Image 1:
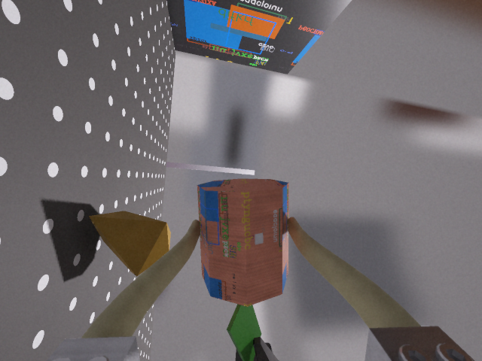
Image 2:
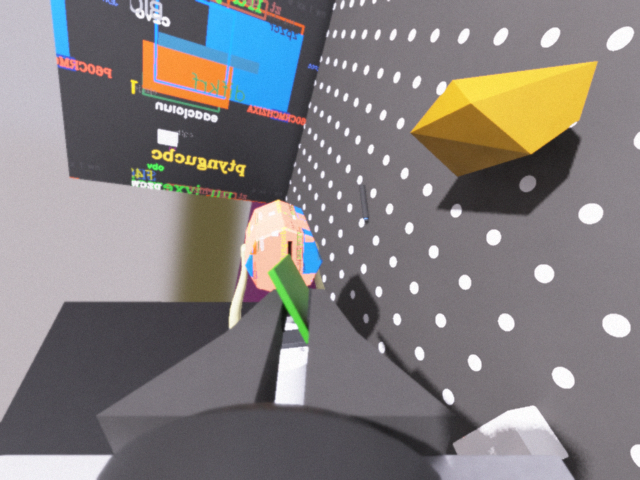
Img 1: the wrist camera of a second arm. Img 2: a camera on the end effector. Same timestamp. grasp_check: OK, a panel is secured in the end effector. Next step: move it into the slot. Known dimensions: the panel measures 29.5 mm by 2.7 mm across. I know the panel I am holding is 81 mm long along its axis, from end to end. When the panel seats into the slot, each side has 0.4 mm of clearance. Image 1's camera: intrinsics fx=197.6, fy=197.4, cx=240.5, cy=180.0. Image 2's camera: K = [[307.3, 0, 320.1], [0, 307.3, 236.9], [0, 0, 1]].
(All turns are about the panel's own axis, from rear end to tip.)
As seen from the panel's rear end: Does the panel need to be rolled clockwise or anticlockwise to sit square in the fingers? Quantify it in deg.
28.6° clockwise
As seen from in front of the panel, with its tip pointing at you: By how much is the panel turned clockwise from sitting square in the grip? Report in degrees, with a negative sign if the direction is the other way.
28.6
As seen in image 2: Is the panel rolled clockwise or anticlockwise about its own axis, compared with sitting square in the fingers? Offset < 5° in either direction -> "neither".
anticlockwise
